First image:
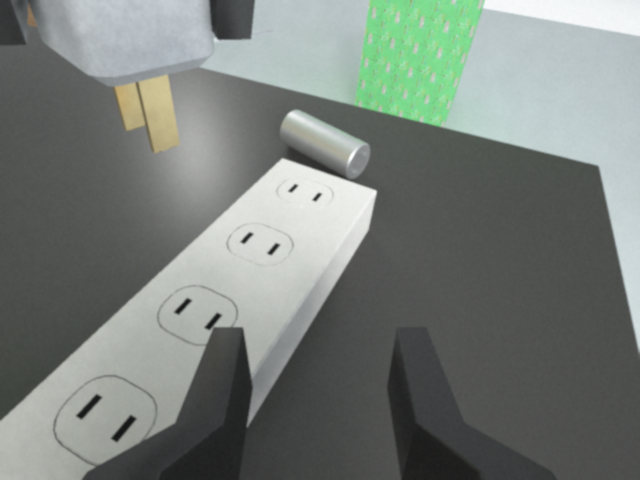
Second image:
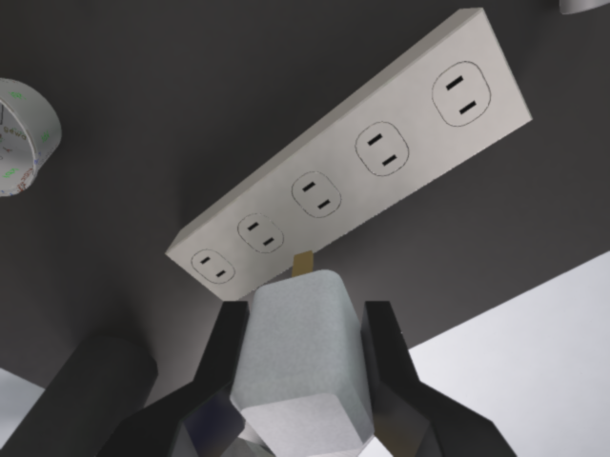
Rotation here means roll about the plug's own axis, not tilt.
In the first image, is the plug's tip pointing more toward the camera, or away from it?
Away
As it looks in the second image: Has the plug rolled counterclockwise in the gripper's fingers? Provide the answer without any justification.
Yes
